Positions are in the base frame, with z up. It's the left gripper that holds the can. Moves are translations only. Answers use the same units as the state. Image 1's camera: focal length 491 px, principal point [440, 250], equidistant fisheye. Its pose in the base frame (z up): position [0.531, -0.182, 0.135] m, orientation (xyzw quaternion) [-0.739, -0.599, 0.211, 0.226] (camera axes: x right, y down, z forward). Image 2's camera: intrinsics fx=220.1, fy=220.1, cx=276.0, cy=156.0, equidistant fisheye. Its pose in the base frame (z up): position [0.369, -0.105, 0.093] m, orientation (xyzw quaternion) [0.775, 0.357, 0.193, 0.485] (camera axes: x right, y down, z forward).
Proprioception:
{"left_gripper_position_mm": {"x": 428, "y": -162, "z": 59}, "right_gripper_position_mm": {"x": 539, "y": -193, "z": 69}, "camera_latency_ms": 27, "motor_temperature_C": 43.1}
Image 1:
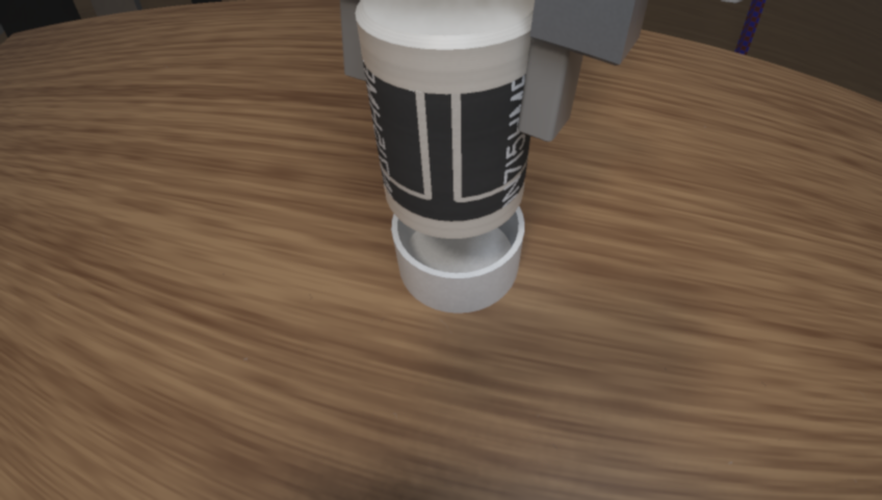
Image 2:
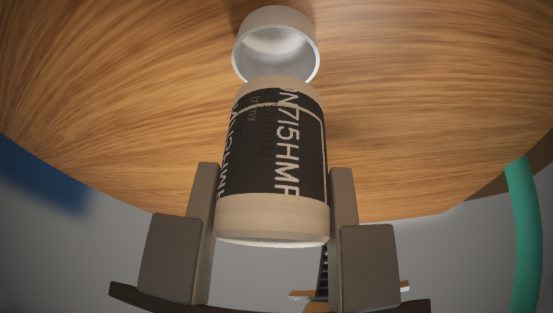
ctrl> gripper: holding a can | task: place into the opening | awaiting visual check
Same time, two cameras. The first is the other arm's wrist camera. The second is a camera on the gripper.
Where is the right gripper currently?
{"x": 539, "y": -193, "z": 69}
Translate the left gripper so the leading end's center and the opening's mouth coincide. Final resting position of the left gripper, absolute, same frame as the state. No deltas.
{"x": 421, "y": -160, "z": 34}
